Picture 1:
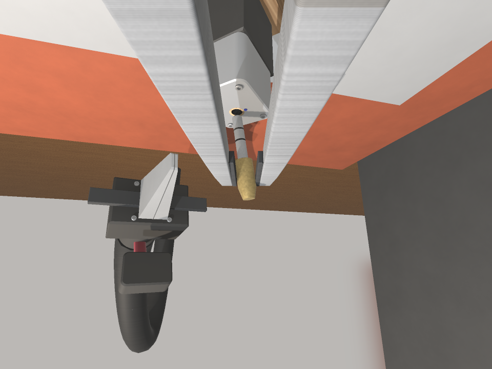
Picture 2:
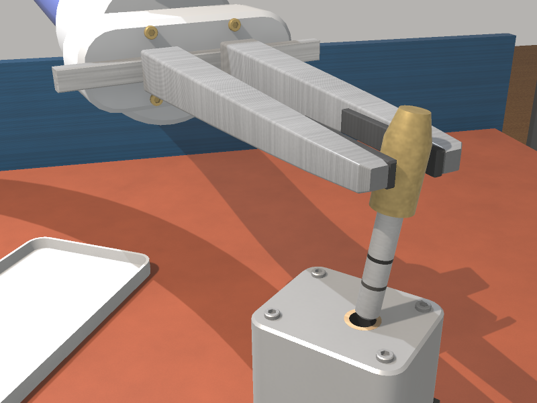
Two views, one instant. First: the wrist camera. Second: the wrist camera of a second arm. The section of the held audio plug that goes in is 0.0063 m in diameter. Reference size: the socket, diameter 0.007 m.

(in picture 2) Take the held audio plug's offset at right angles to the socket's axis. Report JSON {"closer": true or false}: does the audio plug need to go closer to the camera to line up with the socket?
{"closer": false}
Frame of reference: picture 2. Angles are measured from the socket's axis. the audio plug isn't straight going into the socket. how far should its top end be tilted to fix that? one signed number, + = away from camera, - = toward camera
-2.8°
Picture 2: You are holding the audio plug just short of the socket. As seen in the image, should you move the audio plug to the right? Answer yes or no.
No
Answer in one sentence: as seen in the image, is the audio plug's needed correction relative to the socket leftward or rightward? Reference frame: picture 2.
Its needed correction is leftward.
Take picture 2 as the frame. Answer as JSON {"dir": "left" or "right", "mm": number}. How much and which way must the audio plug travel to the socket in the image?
{"dir": "left", "mm": 1}
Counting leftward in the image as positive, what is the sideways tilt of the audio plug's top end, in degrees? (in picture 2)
-8.2°
